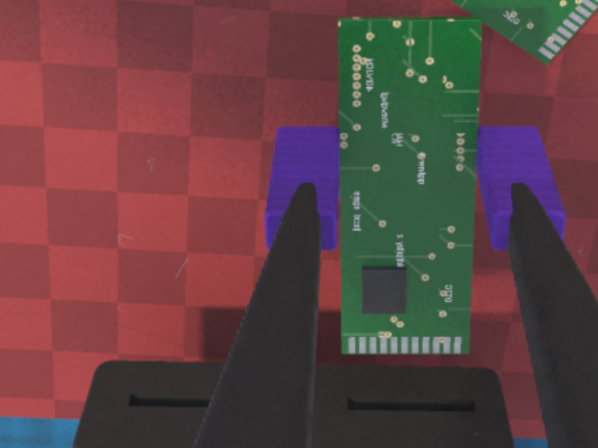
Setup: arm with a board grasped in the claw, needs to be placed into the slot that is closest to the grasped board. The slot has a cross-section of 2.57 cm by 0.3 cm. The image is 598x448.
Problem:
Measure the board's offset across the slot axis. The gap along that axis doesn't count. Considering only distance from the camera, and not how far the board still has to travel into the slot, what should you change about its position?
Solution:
Move it farther from the camera

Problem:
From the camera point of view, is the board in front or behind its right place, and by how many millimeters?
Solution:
In front, 3 mm

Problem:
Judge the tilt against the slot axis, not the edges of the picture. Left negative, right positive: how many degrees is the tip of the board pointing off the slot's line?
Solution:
4°

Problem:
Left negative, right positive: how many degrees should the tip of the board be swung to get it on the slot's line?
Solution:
-4°

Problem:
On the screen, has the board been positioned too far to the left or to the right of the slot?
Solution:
It has been positioned too far to the left.

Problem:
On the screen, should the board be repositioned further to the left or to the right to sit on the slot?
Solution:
It should be repositioned further to the right.

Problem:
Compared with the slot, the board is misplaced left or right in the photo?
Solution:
Left

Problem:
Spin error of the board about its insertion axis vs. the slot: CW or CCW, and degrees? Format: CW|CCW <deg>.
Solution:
CW 2

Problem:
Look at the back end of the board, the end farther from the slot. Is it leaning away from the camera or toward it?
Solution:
Away

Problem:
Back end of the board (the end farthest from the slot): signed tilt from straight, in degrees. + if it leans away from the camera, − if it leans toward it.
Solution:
4°

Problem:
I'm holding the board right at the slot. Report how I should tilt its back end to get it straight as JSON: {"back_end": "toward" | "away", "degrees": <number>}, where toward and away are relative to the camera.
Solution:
{"back_end": "toward", "degrees": 4}
